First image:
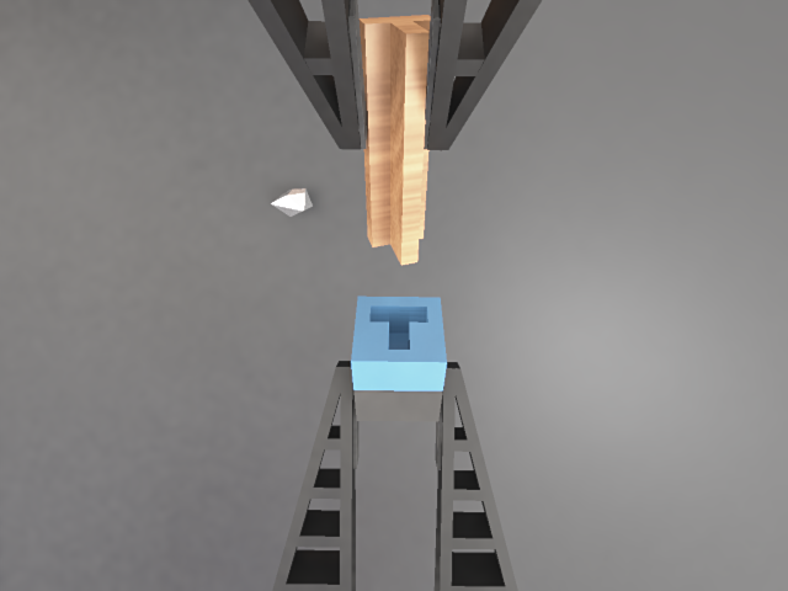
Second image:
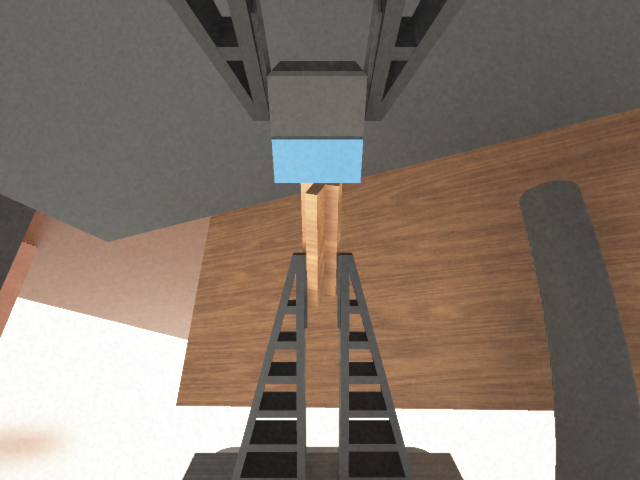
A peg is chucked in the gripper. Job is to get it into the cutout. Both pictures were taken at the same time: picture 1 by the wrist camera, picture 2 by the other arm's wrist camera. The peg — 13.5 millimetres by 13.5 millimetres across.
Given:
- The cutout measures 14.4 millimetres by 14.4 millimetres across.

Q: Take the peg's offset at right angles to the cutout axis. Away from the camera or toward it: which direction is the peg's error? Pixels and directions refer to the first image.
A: Away from the camera.
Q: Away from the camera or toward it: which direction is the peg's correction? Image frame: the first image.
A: Toward the camera.
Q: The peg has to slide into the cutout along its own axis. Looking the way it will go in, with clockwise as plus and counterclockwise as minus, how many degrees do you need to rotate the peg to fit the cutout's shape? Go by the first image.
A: +18°
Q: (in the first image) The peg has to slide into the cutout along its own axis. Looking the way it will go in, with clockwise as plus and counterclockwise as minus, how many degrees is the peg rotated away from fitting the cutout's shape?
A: -18°
